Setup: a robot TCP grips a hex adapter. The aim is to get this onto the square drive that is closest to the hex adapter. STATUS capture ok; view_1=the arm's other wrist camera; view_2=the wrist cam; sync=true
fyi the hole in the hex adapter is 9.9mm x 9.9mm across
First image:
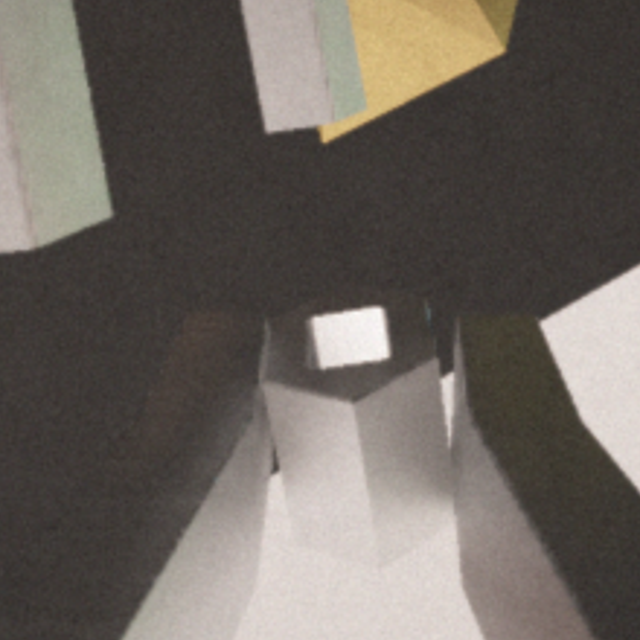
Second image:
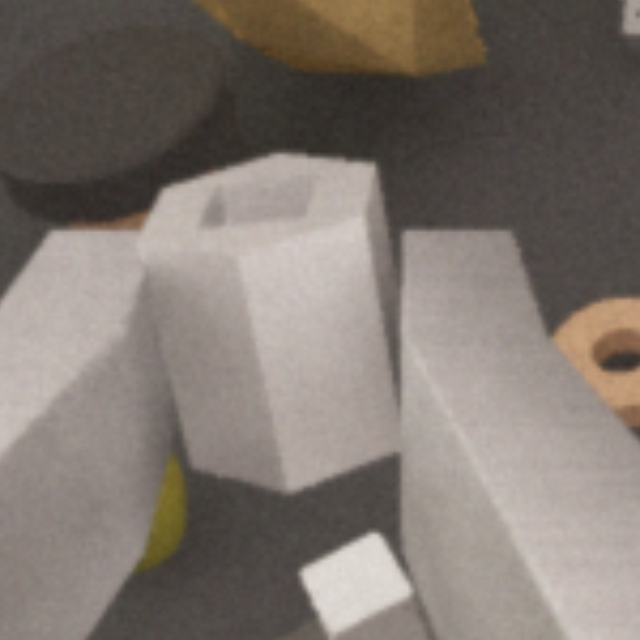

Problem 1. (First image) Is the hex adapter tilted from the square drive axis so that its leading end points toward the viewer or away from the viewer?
Toward
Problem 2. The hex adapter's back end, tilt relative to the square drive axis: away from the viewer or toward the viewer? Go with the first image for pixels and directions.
Away
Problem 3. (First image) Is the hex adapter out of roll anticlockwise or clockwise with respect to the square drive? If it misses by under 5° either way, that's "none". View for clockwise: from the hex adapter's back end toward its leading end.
Clockwise
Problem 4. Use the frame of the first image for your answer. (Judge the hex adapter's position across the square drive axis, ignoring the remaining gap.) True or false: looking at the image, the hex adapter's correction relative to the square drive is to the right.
True
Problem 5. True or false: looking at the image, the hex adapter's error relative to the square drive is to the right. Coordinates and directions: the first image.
False
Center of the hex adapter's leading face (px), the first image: [347, 337]
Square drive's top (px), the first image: [317, 120]
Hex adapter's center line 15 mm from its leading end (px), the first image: [364, 439]
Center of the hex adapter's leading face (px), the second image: [306, 427]
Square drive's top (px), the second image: [355, 581]
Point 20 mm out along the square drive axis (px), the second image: [309, 464]
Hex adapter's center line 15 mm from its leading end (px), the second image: [277, 287]
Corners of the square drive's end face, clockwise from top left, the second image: [299, 571], [377, 531], [413, 592], [332, 635]
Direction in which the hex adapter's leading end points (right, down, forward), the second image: [0.15, 0.90, 0.41]
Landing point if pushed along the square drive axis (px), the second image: [366, 584]
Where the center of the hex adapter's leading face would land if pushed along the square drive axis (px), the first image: [307, 122]
